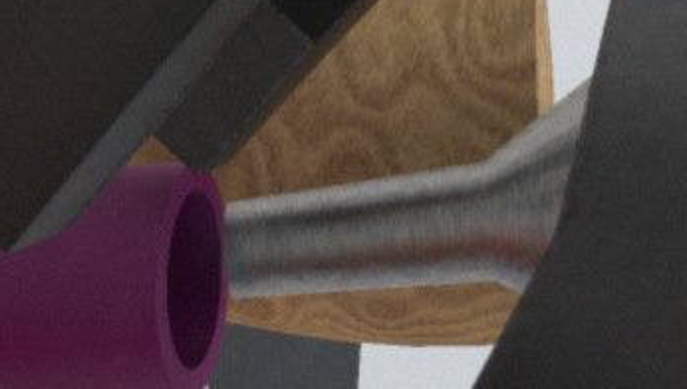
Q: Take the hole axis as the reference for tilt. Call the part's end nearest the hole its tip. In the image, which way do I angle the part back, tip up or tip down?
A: Tip up
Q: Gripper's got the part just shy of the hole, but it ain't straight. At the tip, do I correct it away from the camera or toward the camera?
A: Away
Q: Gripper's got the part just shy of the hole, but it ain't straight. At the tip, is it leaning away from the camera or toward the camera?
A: Toward
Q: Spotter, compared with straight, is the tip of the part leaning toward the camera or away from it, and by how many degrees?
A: Toward the camera, 5°
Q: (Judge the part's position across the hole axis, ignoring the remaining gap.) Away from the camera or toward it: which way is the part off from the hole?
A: away
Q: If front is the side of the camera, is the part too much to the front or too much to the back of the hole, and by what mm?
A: Too much to the back, 4.2 mm.
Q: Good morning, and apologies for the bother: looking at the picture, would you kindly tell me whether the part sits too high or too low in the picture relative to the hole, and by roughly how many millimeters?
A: Too high, by 2.9 mm
